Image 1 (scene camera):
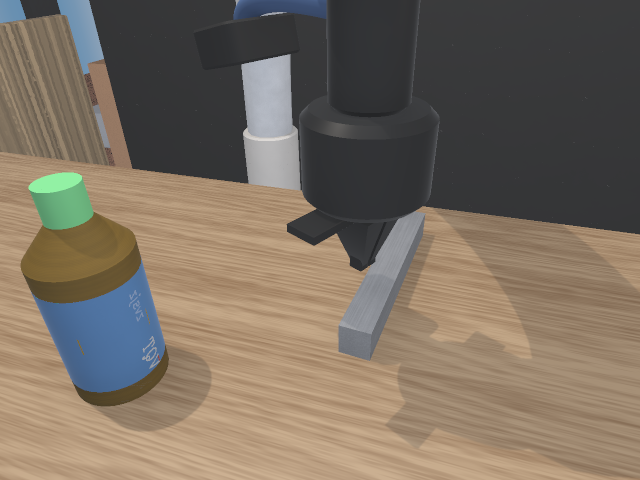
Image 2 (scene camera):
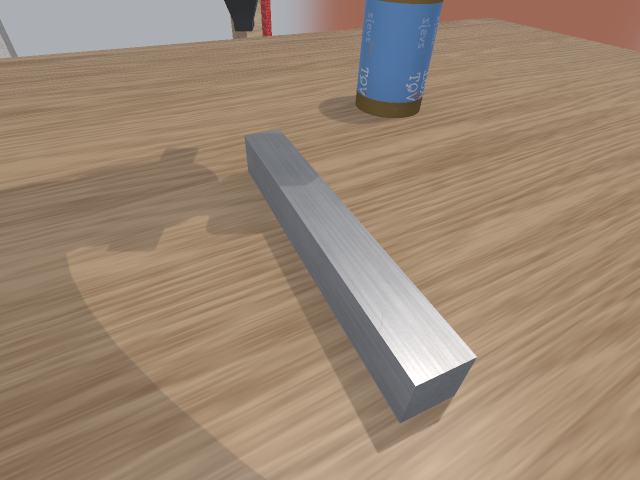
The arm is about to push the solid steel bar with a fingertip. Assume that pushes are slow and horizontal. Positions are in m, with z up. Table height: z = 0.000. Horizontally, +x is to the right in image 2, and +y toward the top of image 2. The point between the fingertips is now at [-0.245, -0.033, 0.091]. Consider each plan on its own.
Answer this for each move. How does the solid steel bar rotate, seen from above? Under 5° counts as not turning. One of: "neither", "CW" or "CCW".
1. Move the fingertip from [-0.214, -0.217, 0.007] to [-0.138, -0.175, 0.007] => CCW
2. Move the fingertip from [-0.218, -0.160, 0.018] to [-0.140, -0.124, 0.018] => CCW
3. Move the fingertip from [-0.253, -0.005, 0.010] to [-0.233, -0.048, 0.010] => neither
